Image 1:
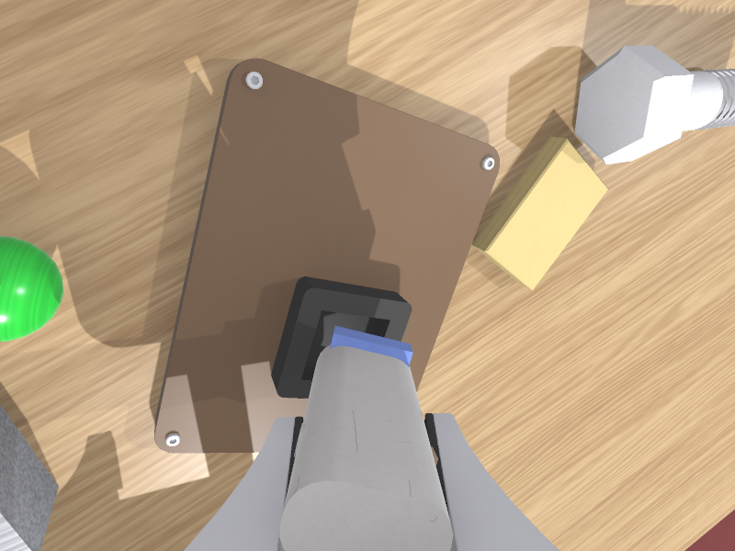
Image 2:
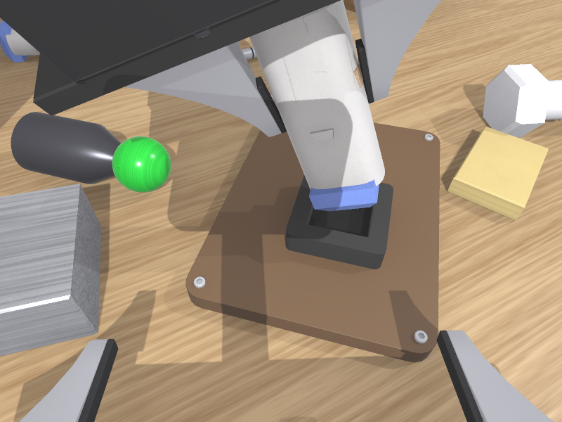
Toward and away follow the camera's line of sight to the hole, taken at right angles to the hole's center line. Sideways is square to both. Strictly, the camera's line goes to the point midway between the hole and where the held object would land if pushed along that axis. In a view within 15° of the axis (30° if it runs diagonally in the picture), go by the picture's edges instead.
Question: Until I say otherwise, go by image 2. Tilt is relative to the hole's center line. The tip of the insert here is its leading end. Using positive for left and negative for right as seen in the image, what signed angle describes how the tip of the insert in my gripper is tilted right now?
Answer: -22°

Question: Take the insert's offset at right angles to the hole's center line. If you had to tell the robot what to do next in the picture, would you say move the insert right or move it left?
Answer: I'd say move it left.

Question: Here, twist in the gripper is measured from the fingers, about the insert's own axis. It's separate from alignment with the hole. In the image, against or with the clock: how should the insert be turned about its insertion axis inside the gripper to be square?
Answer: against the clock

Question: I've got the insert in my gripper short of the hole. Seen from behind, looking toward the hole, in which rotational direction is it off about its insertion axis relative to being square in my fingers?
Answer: Clockwise

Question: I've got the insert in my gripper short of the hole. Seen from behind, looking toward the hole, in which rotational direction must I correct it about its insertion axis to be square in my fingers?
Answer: Counter-clockwise

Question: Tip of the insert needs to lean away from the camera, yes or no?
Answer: Yes

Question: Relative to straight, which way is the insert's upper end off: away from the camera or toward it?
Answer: Its upper end is off away from the camera.

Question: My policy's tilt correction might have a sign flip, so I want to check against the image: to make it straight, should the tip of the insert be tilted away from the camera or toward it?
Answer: The tip should be tilted away from the camera.

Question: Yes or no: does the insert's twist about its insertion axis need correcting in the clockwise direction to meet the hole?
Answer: Yes

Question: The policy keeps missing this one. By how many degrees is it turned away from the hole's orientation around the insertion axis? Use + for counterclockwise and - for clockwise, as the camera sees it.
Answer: 2°

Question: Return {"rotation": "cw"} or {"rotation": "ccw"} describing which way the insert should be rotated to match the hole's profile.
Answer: {"rotation": "cw"}
